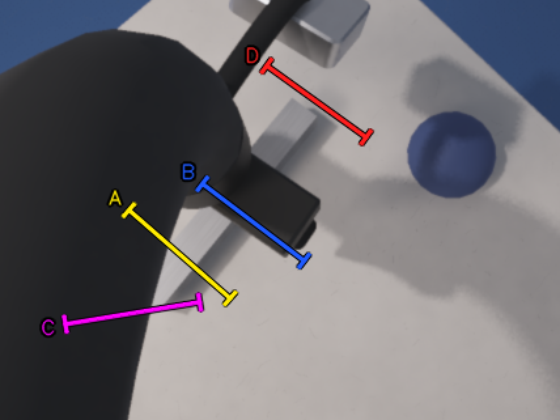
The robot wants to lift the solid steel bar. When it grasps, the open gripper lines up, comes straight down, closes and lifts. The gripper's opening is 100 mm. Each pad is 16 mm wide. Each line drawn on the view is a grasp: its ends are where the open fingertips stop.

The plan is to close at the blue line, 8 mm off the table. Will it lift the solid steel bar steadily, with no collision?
Yes.
